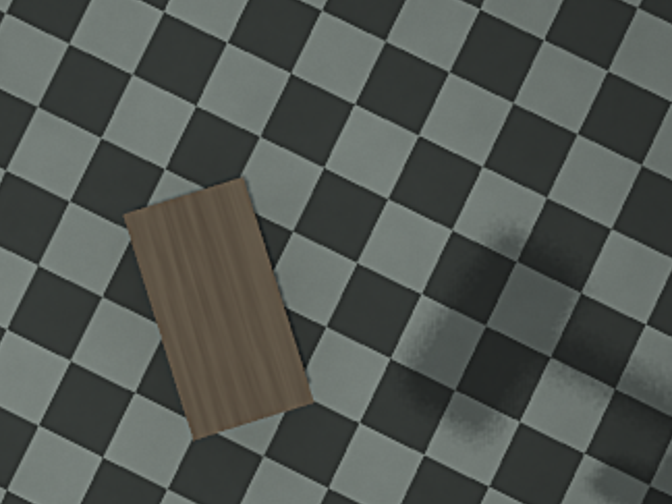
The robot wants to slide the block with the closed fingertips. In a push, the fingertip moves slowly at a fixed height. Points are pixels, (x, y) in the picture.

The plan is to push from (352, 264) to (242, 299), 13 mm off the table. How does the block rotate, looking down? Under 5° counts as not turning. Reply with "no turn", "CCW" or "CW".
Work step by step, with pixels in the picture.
In the picture, it goes mostly left.
The center of mass is at (215, 307).
The push's line passes through the center of mass.
Pushing left, through the center of mass, slides it with almost no turn.
Answer: no turn
